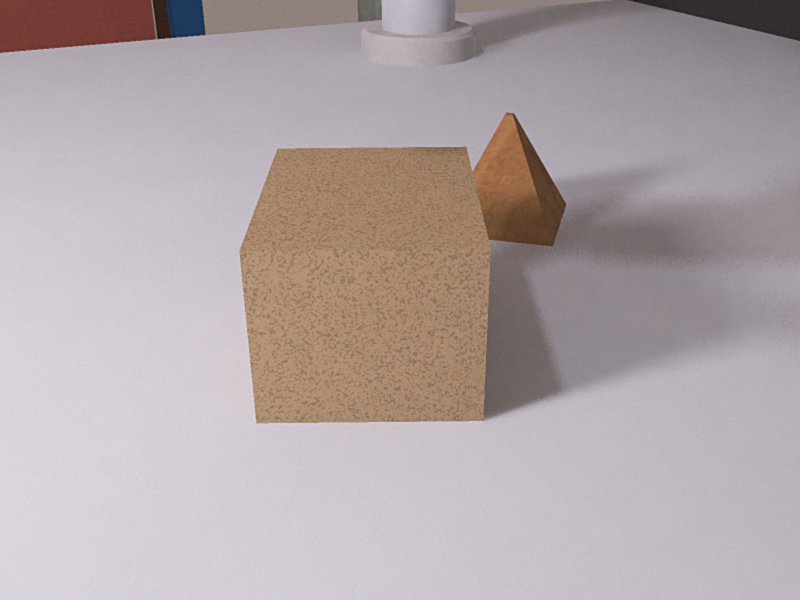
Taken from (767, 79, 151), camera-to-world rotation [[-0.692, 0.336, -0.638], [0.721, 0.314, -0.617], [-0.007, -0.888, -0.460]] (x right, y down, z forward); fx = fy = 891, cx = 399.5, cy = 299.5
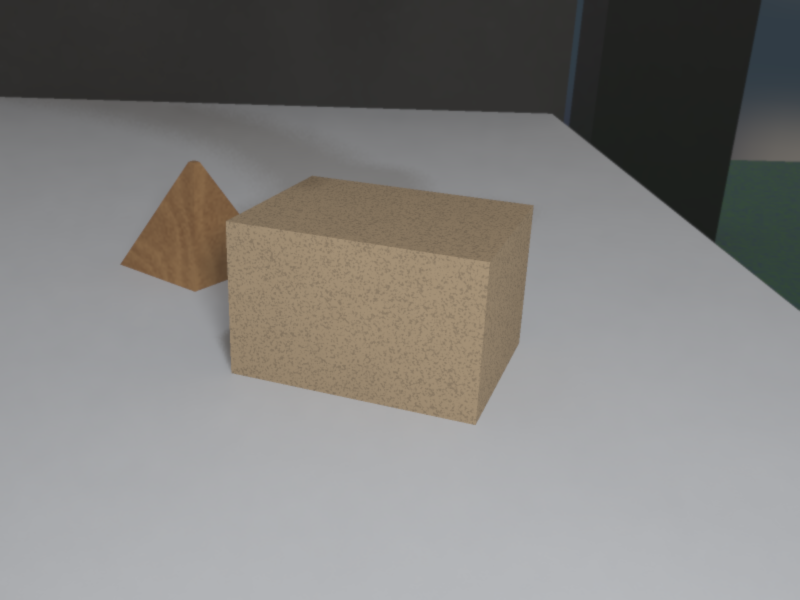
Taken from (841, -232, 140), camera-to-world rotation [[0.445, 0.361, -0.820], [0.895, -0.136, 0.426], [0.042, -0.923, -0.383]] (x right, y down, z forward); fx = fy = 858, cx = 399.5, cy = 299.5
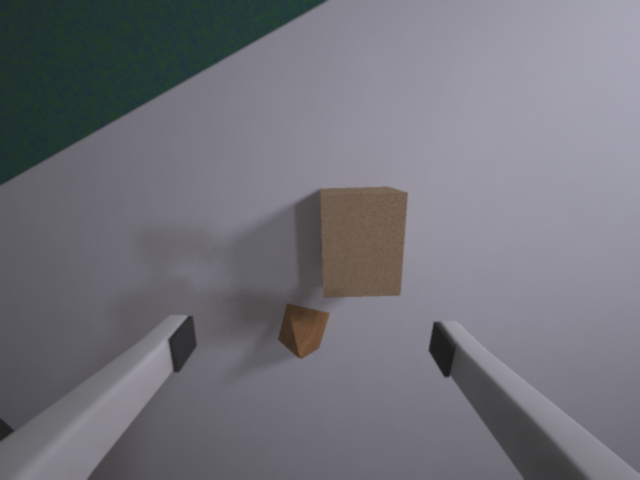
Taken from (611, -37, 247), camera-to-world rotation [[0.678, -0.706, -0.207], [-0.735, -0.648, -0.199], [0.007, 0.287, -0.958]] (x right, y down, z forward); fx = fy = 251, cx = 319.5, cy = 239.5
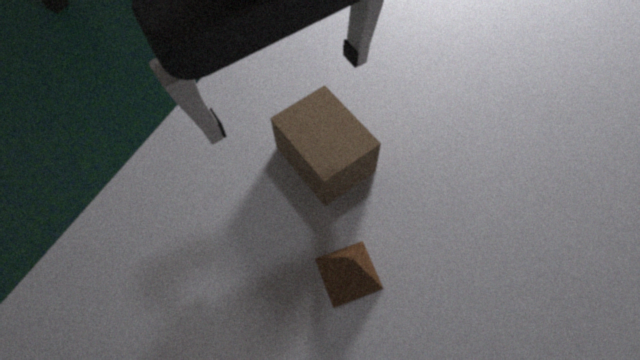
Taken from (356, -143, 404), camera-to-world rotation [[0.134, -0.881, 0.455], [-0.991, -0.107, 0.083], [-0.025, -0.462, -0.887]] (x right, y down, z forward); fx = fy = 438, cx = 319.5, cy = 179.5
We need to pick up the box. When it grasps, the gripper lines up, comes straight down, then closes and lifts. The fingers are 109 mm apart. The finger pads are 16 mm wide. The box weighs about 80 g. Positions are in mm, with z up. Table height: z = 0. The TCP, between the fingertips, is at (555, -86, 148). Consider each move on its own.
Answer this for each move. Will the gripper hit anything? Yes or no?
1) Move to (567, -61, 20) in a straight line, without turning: Yes
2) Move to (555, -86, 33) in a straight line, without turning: Yes
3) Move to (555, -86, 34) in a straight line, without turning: Yes
